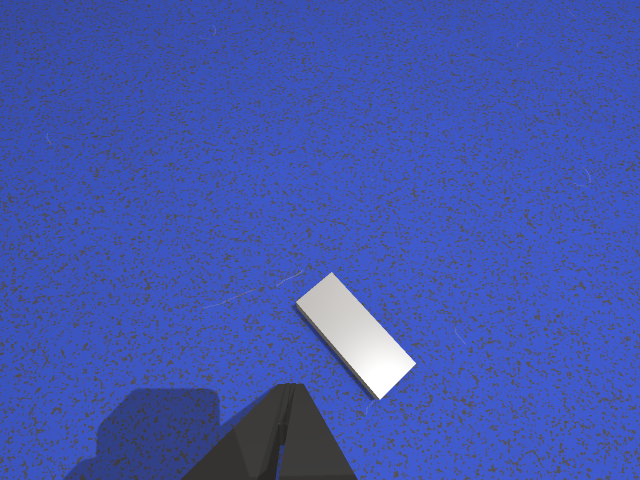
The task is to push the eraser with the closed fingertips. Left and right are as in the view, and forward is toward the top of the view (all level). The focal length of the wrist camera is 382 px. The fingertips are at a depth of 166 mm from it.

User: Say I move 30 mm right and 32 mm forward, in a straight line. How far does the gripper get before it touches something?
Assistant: About 20 mm

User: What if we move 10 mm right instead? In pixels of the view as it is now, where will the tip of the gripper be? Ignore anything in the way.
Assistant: (313, 391)

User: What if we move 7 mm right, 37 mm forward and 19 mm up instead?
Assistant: (308, 298)

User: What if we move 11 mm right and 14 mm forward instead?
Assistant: (317, 357)
